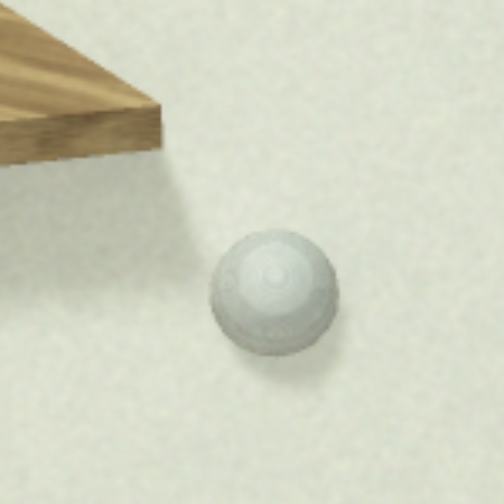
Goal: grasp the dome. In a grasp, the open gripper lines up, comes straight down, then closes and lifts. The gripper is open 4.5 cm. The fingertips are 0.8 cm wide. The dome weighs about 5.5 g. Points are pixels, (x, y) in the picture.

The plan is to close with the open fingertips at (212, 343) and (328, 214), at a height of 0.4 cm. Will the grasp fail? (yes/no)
no
